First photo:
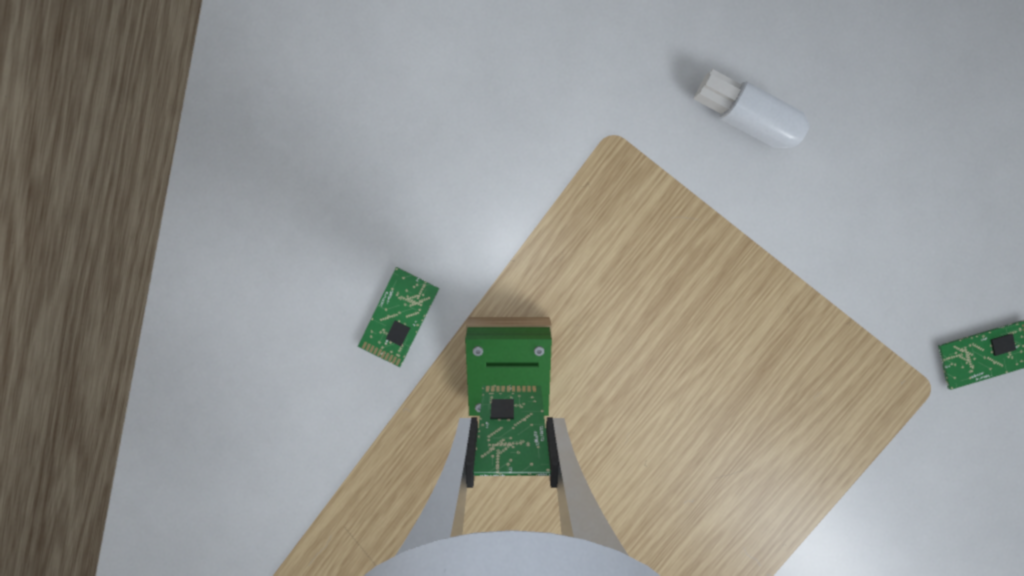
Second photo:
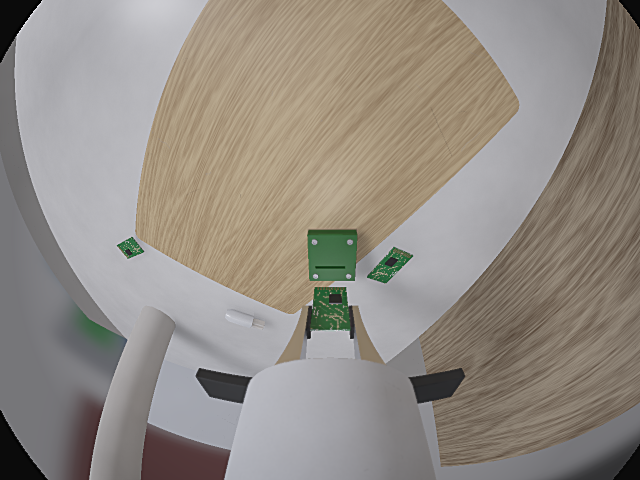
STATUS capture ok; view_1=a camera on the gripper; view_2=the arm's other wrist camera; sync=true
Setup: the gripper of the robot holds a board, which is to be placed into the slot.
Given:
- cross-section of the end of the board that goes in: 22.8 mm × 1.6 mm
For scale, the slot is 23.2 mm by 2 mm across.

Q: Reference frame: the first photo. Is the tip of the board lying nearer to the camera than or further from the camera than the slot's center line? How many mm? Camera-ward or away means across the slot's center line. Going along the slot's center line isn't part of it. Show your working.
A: The first photo: tip at (511, 387), slot at (512, 365)
The second photo: tip at (330, 287), slot at (330, 267)
Let g be the gap along the axis, d the offset away from the first photo's camera, and s the offset to the right in the first photo
s ≈ 0.0 mm
In the first photo it looks 8.4 mm out along the axis: 0.54 g + 0.84 d = 8.4
In the second photo it looks 14.4 mm out along the axis: 0.5 g - 0.87 d = 14.4
Solving: g = 21.8 mm, d = -4.0 mm
=> nearer, 4.0 mm
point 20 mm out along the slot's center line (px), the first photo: (512, 392)
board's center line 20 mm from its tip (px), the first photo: (511, 421)
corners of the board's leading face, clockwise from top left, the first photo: (482, 385), (541, 385), (541, 388), (482, 388)
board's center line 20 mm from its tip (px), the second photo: (330, 305)
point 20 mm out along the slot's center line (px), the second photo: (330, 281)
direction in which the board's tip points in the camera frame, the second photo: [0.00, -0.38, 0.92]
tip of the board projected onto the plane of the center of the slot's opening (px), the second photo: (330, 272)
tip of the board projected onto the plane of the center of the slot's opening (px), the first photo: (511, 357)
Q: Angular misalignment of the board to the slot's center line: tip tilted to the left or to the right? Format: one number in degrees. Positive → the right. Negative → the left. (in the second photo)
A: 0
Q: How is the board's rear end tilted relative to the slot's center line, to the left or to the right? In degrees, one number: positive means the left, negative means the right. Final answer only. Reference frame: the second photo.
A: 0
